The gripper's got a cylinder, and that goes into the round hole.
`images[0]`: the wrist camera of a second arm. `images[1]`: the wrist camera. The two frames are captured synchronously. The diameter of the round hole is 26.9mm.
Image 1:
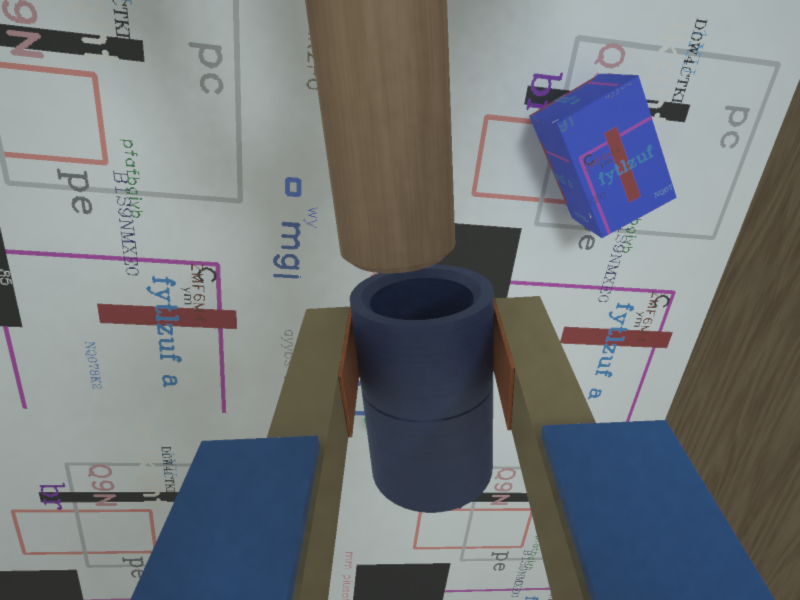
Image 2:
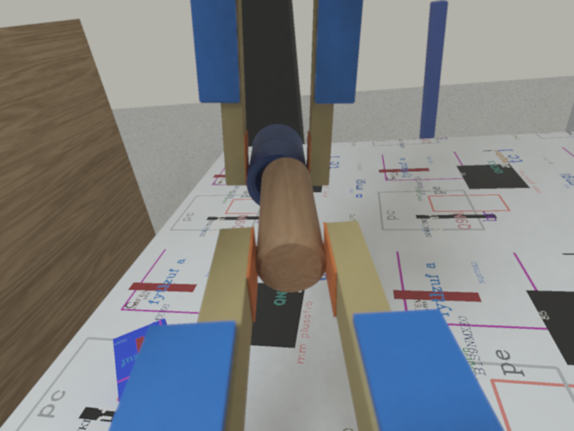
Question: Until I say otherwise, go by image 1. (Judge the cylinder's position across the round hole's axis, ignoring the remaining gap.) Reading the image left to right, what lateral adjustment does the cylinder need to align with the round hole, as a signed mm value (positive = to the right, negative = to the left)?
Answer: +5 mm
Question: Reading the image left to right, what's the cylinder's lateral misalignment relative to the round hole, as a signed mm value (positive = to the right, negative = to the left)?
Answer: -5 mm
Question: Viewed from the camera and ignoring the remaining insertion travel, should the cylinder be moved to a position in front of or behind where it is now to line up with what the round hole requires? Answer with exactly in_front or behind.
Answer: behind
